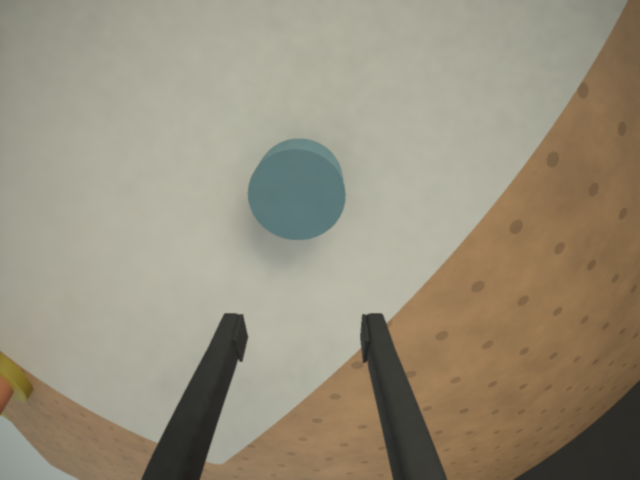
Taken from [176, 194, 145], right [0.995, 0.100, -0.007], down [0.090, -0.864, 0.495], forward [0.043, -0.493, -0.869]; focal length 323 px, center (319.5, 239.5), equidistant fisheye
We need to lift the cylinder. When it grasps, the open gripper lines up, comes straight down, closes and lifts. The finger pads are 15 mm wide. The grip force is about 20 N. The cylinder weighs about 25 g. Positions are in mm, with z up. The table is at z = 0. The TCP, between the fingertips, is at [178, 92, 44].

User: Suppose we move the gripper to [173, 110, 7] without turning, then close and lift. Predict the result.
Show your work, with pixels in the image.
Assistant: Open fingertips: [249, 247] and [350, 246]
Their height above the table: 7 mm
Way in: clear.
Between the pads: nothing. They close 5 mm to the side of it.
Answer: The fingers miss it, and close on air.

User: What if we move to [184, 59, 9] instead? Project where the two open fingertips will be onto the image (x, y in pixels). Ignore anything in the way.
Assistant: [268, 324] and [355, 324]

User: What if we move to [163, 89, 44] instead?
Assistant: [213, 325] and [324, 328]
